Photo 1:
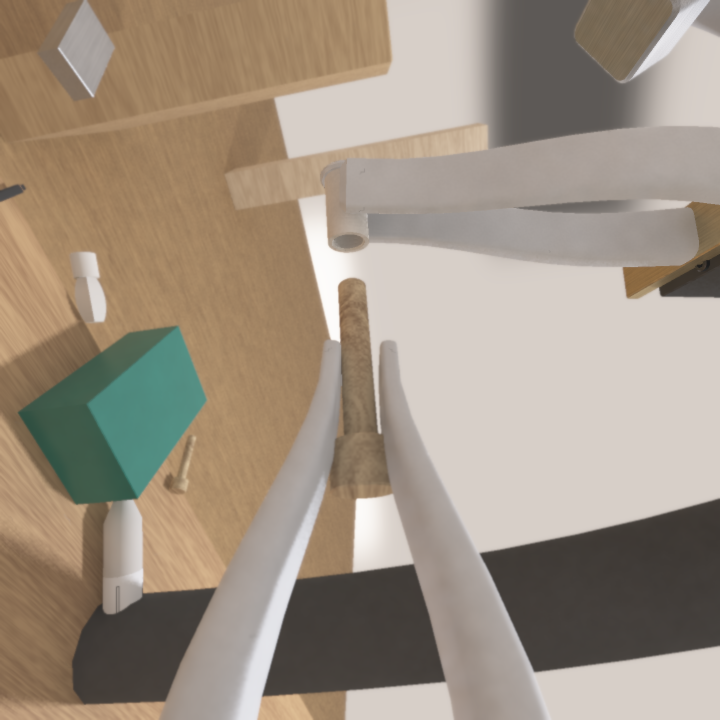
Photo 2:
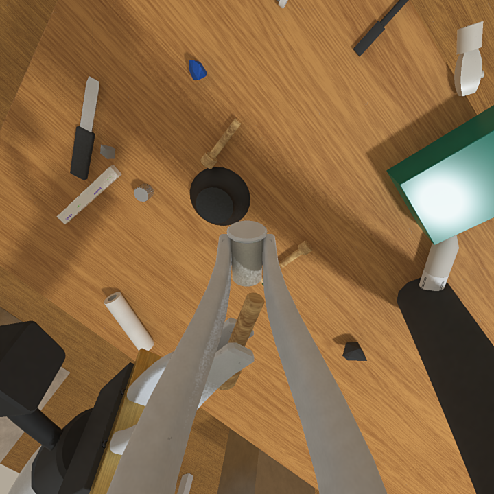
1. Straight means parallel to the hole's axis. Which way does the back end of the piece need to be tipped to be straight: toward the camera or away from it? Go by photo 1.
The back end needs to be tipped away from the camera.

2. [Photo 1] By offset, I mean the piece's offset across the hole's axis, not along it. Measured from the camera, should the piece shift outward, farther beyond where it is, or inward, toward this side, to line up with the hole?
Inward
